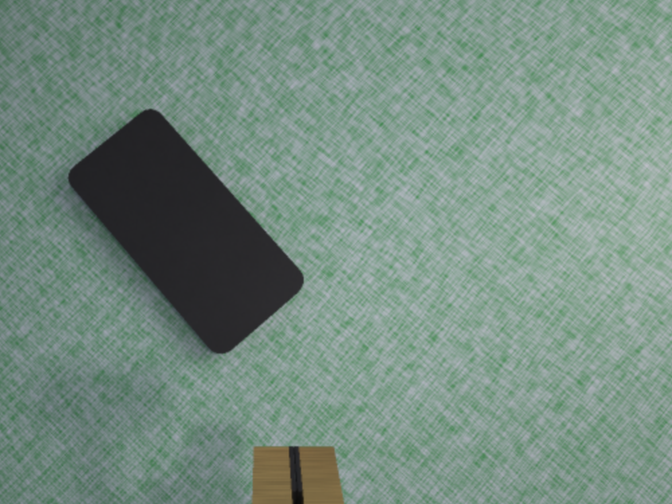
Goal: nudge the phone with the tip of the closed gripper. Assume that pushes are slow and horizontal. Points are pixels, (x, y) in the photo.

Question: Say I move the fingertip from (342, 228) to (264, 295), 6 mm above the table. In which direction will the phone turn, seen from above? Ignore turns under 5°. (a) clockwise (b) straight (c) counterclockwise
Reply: a
